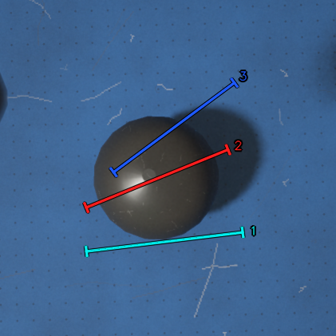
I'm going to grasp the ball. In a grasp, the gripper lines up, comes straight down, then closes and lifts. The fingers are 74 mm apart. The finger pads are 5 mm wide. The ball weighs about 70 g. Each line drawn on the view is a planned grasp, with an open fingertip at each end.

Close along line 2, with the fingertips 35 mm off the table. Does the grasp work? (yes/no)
yes
